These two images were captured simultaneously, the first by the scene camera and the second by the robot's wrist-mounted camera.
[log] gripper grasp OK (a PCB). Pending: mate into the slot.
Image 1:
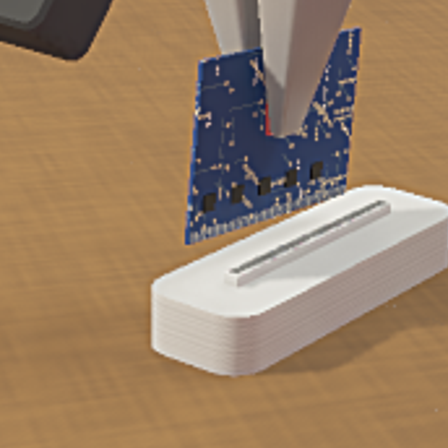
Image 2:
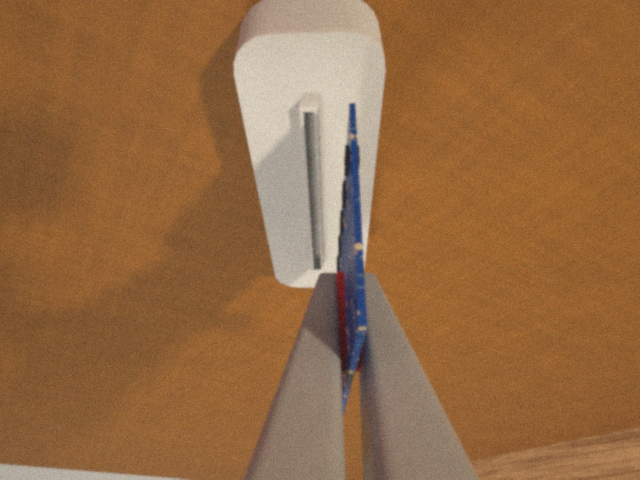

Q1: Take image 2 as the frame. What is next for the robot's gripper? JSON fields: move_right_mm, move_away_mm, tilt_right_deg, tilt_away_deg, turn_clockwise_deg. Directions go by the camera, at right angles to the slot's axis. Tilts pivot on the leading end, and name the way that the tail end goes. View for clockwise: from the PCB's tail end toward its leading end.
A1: {"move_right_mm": -10.7, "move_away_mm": 10.4, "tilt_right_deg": 1, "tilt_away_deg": -4, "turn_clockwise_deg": -2}
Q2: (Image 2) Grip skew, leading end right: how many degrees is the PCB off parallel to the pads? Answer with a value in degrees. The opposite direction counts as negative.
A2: 1
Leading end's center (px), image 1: (268, 218)
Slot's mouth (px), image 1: (311, 235)
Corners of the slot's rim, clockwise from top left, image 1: (230, 271), (378, 200), (385, 202), (238, 273)
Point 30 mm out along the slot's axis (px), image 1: (315, 152)
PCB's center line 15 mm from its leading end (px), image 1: (272, 176)
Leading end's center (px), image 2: (343, 201)
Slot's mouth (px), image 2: (313, 207)
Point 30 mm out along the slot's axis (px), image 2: (313, 276)
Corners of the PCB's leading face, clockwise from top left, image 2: (348, 108), (354, 108), (340, 259), (337, 259)
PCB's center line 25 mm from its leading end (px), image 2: (345, 265)
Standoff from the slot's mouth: 7 mm
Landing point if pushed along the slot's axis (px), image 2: (343, 187)
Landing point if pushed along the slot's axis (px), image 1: (268, 236)
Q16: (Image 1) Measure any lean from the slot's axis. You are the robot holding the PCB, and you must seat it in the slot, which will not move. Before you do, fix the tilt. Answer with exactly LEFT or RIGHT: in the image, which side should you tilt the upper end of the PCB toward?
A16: LEFT
